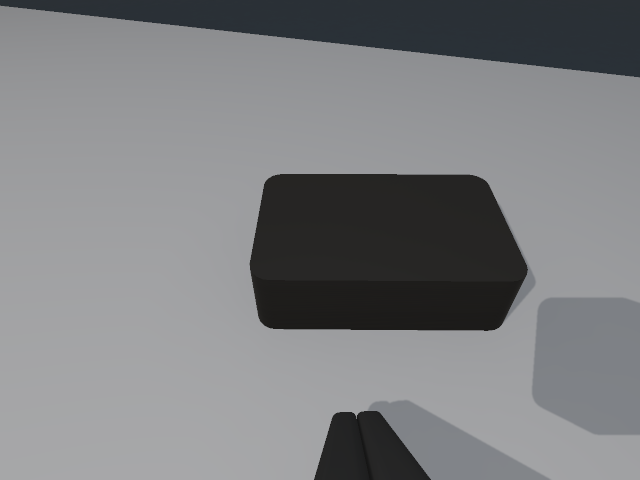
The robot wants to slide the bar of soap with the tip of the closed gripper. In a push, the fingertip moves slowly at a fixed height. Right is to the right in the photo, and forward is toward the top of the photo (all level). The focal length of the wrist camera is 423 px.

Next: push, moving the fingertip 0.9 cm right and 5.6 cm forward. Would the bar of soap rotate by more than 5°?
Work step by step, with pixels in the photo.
The push goes from (356, 426) to (373, 259).
In the photo, it goes mostly up.
The center of mass is at (378, 246). Projected to the push's height, it's at (378, 241).
The push's line passes through the center of mass.
Pushing up, through the center of mass, slides it with almost no turn.
Answer: No

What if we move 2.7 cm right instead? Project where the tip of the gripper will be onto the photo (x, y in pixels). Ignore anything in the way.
(468, 426)

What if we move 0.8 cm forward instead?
(354, 394)

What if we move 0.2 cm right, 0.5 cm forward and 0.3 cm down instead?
(361, 411)
